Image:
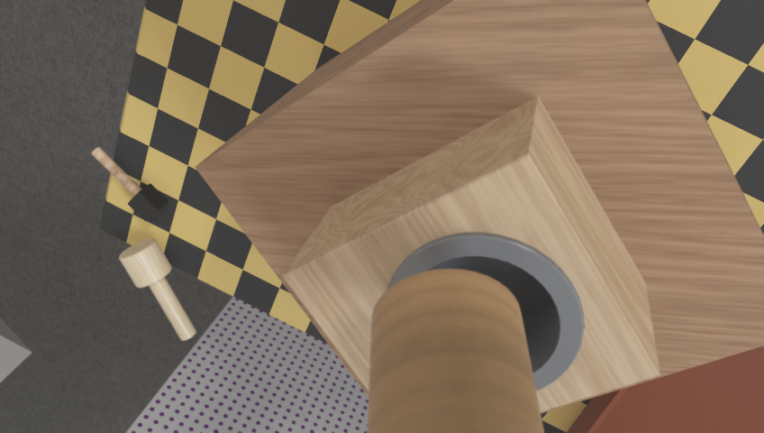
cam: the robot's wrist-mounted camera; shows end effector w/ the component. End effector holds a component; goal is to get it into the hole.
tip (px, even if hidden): (445, 315)
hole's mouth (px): (480, 323)
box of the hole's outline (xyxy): [405, 256, 560, 384]
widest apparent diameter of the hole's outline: 156 px
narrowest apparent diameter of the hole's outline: 125 px
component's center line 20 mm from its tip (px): (452, 406)
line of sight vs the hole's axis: 36 degrees
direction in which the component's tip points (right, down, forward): [0.02, -0.63, 0.77]
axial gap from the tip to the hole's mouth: 15.5 mm
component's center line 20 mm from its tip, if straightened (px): (424, 386)
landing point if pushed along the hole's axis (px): (457, 271)

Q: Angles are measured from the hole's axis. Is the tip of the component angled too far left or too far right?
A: Too far left

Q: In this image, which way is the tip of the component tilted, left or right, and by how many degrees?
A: Left, 15 degrees

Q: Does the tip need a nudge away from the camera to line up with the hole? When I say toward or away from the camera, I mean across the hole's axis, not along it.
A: yes

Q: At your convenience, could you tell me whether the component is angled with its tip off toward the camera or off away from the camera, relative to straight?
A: Toward

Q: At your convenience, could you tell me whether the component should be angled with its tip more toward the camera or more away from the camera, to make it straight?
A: Away
